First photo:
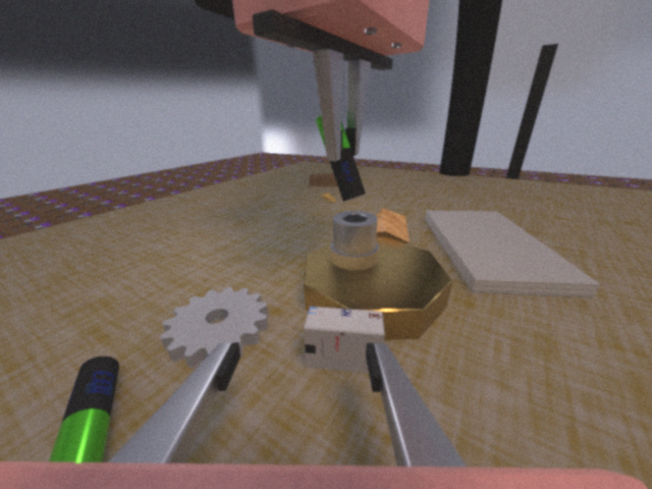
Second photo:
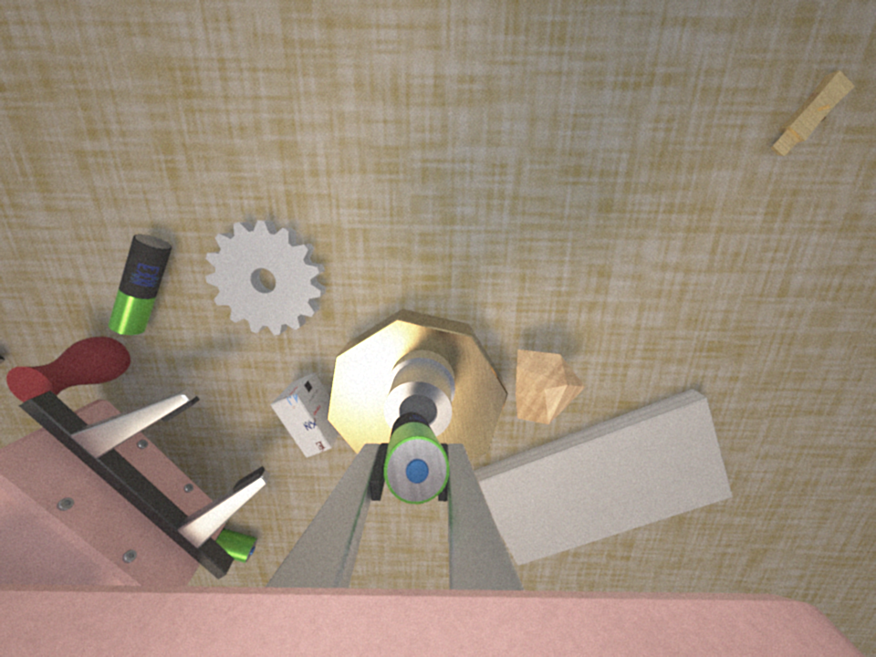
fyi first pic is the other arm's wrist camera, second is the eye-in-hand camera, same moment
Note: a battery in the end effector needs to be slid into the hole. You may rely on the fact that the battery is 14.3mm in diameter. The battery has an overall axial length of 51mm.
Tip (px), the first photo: [354, 197]
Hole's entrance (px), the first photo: [355, 217]
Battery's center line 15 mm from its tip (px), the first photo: [346, 173]
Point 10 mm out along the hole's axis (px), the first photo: [355, 202]
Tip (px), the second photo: [410, 431]
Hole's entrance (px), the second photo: [417, 412]
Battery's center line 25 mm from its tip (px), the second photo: [413, 446]
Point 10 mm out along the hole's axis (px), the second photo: [416, 426]
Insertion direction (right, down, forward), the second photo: [0.02, -0.31, 0.95]
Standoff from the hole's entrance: 13.3 mm
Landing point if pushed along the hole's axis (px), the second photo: [413, 411]
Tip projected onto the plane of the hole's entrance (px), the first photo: [353, 218]
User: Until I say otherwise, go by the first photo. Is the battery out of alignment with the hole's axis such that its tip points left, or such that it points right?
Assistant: Right
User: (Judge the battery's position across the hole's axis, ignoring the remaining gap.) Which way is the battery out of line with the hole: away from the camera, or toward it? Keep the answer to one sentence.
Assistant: It is out of line toward the camera.
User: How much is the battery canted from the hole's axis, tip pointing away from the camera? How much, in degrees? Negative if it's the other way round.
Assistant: -19
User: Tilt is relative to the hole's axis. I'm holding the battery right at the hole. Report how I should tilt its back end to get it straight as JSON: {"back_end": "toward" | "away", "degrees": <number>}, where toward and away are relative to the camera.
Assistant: {"back_end": "toward", "degrees": 19}
